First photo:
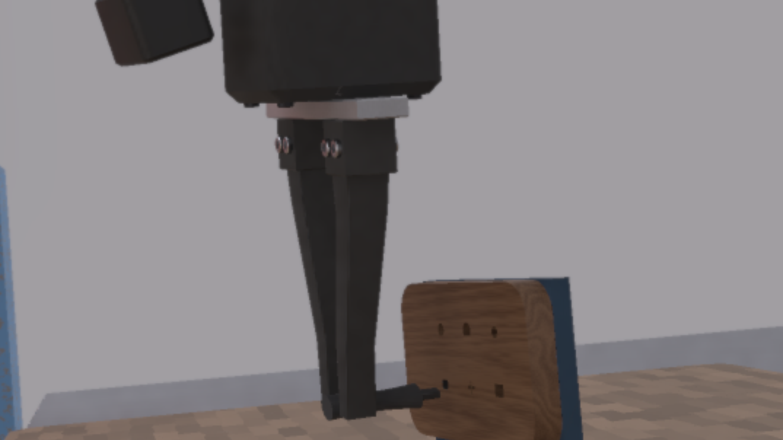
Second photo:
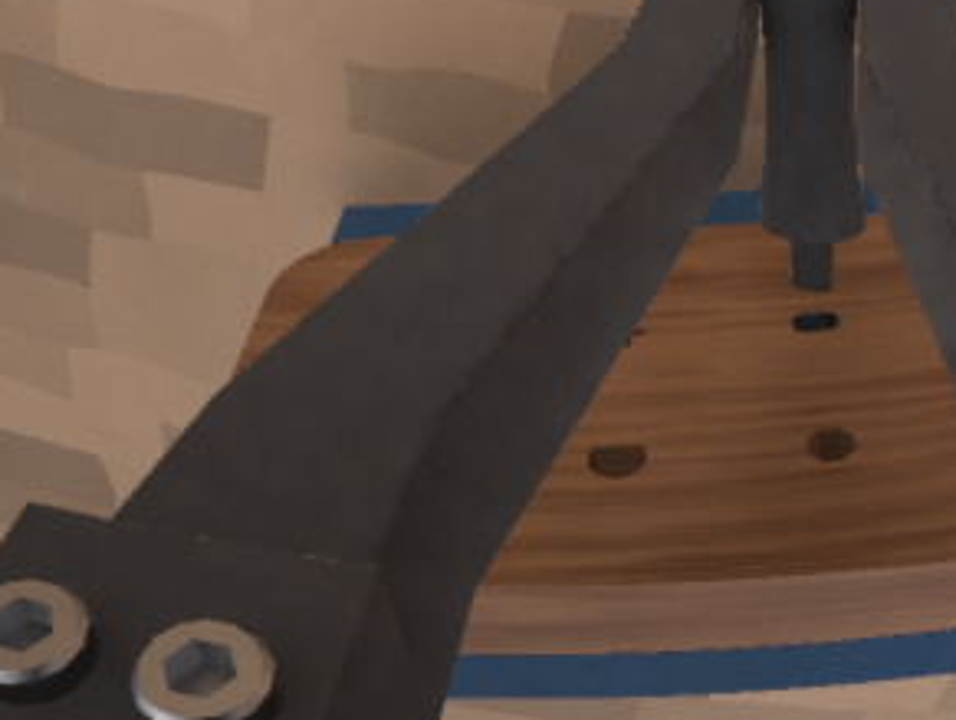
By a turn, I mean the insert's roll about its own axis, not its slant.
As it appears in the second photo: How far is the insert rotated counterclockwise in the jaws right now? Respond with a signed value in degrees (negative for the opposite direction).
-13
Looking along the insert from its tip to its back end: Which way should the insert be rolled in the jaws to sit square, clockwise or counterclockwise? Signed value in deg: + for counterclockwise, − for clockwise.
-13
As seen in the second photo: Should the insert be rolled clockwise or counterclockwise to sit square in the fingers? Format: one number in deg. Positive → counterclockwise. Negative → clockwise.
13
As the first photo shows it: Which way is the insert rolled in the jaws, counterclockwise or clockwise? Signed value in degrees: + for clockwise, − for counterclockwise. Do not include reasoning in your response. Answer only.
13
